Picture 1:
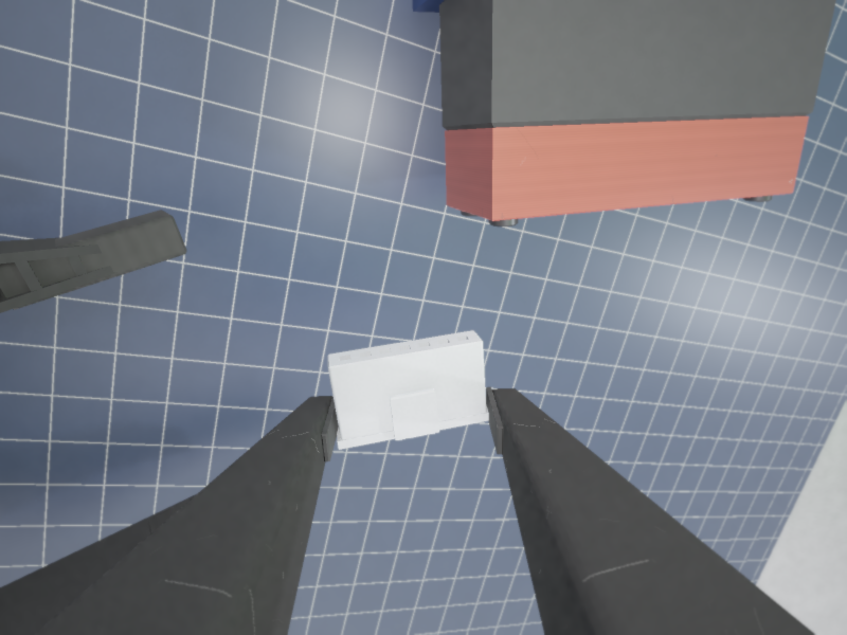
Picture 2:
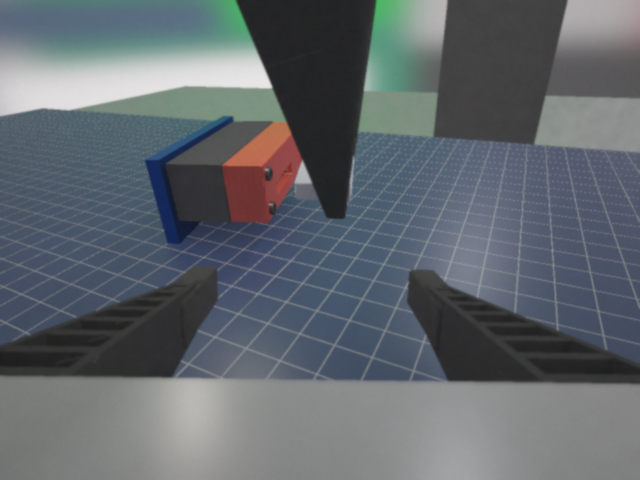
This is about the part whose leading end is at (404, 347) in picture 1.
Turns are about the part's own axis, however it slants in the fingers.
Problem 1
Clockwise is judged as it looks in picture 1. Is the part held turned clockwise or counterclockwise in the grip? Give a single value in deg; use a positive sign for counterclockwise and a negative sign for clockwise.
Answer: 10
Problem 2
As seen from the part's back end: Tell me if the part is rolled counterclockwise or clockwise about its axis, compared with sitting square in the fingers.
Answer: clockwise
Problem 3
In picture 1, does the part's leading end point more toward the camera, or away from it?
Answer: toward
